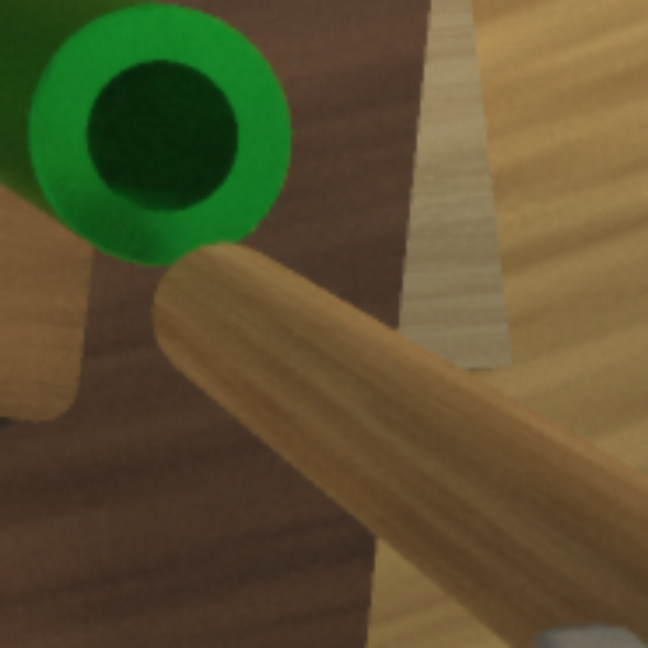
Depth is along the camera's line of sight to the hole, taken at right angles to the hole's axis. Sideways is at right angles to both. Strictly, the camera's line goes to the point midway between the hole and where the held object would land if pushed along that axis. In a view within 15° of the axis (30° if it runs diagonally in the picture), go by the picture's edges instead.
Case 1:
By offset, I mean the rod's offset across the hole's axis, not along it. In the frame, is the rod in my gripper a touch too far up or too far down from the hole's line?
down

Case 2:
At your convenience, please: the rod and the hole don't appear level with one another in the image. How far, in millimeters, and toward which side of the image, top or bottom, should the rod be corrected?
Toward the top, 11 mm

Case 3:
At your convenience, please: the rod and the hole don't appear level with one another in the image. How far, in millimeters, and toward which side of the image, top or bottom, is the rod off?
Toward the bottom, 11 mm

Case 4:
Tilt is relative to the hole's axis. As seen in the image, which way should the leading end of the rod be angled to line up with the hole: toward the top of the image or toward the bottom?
bottom
